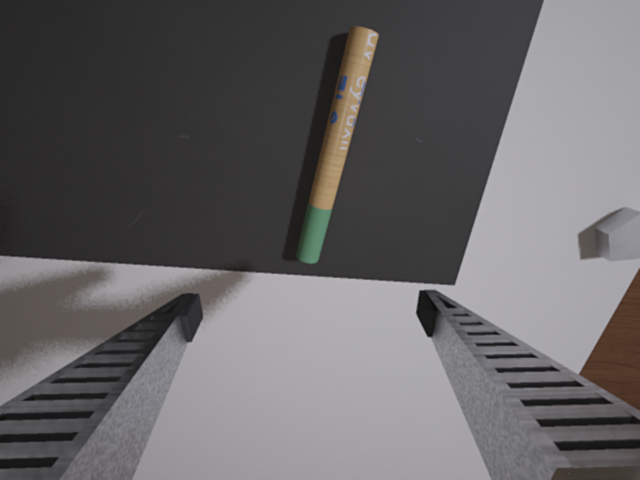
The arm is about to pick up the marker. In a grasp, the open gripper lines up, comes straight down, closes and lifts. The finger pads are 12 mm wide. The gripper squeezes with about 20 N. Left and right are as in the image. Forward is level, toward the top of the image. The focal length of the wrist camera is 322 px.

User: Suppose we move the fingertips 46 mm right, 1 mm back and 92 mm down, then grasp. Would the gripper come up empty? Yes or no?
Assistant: Yes
